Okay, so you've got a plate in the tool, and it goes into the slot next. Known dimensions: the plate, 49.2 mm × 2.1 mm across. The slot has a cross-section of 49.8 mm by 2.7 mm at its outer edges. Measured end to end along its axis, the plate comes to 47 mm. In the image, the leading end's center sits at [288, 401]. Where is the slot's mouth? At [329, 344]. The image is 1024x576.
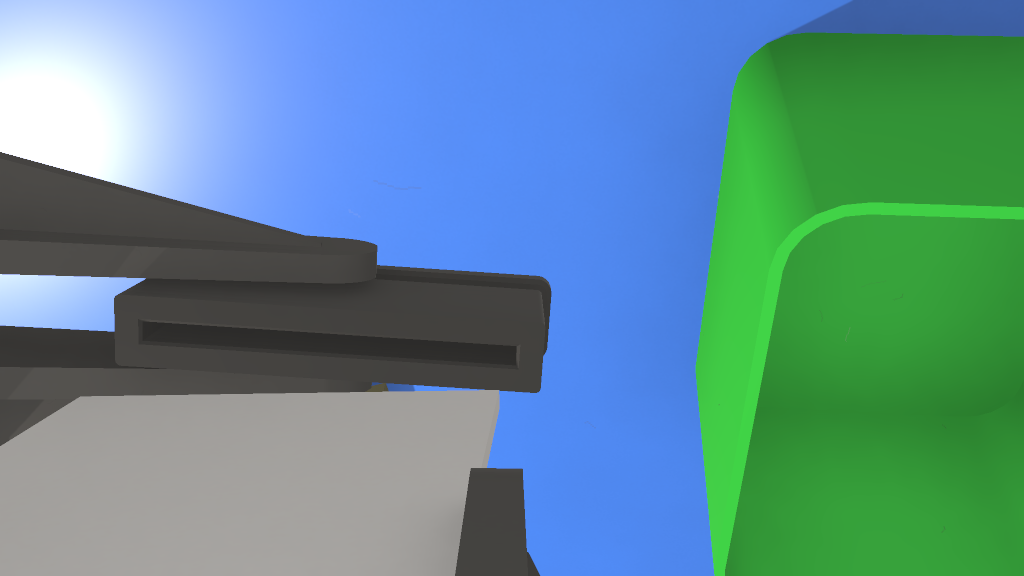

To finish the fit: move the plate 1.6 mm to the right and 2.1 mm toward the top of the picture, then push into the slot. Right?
No. Tilt the plate's rear end 2.8° to the right, pivoting on its leading end. Turn it 5.8° clockwise, as seen from its rear end. Then make that move, and push it straight in.

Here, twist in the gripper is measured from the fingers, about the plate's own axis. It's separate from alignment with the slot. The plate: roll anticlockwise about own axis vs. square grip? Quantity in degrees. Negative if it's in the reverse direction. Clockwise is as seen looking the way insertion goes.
2.7

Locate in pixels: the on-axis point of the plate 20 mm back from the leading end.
[230, 464]

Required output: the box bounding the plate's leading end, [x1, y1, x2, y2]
[81, 389, 499, 412]

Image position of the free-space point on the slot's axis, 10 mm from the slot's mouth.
[314, 366]

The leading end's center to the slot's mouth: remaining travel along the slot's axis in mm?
17.1 mm

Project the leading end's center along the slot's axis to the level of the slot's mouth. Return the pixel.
[317, 359]

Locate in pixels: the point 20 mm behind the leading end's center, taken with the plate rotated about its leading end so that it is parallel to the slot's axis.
[240, 469]
